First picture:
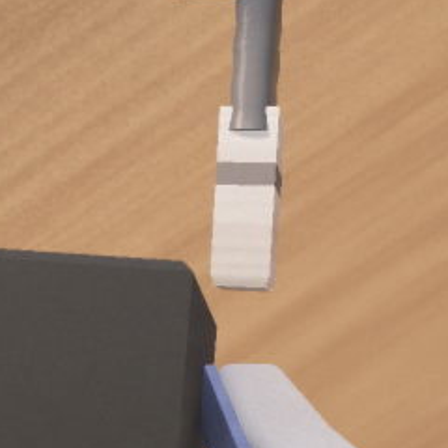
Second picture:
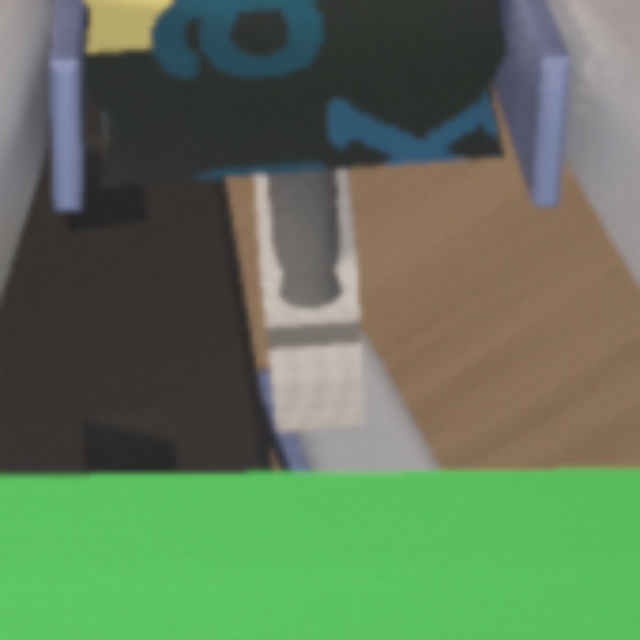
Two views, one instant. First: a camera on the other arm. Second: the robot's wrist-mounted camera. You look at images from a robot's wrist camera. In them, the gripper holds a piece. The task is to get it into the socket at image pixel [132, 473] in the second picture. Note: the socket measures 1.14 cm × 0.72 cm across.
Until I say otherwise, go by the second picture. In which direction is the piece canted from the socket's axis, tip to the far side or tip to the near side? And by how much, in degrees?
far side, 3.2°
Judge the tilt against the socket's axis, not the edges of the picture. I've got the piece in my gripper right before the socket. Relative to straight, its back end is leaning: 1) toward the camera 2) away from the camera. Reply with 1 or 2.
1
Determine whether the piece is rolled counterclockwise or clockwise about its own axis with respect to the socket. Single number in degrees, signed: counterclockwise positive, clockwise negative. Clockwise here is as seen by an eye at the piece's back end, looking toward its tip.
-5.1
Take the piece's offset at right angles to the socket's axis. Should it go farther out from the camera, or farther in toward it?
Farther in toward the camera, 7 mm.
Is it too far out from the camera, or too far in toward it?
Too far out from the camera, 7 mm.
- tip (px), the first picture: (243, 289)
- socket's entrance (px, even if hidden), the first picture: (112, 279)
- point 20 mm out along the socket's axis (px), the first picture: (126, 119)
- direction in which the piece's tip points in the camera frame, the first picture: [-0.06, 1.00, -0.01]
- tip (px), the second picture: (316, 377)
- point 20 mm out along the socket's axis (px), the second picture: (109, 307)
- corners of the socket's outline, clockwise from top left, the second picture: (82, 419), (170, 407), (185, 530), (92, 542)
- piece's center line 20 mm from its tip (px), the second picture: (304, 221)
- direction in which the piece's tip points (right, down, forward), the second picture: [0.08, 0.77, 0.63]
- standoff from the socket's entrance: 0.001 m
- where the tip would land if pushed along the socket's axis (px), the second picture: (316, 383)
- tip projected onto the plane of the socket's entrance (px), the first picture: (242, 294)
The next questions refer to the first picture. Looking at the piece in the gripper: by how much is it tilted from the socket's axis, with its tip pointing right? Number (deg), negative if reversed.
1.5
